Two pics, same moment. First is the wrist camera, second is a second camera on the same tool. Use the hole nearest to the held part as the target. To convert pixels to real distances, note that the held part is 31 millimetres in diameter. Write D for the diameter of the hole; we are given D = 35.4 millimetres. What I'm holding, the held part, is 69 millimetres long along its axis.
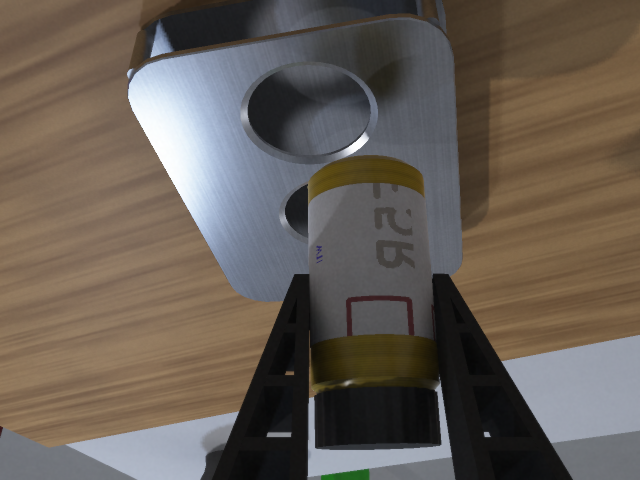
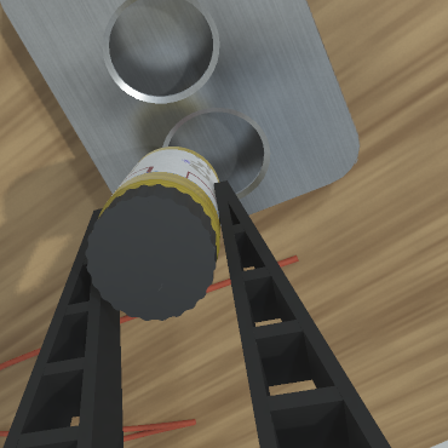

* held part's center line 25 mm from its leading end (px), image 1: [369, 266]
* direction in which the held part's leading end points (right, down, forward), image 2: [0.17, -0.18, 0.97]
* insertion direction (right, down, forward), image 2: [0.08, -0.44, 0.89]
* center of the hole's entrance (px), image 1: [309, 117]

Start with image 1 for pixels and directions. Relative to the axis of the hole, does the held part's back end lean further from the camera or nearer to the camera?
further
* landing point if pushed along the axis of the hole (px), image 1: [361, 121]
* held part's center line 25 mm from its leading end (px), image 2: [167, 209]
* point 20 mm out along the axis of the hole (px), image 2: [219, 184]

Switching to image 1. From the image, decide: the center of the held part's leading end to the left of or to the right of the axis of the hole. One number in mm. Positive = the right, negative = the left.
14.9

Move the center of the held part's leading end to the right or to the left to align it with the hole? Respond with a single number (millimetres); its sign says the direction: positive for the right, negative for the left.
-14.9
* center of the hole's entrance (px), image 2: [215, 158]
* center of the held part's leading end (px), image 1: [365, 178]

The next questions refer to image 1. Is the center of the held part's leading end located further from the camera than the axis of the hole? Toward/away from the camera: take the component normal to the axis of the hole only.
yes

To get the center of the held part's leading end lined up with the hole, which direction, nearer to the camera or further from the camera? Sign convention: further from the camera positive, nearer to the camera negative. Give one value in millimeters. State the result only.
-2.6
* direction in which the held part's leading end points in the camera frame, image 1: [-0.02, -0.94, 0.34]
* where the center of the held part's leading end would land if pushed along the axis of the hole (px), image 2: [173, 162]
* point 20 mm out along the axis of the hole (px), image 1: [309, 168]
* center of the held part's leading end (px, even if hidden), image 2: [174, 191]

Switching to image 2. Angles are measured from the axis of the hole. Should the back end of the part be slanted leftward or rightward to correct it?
It should be slanted rightward.
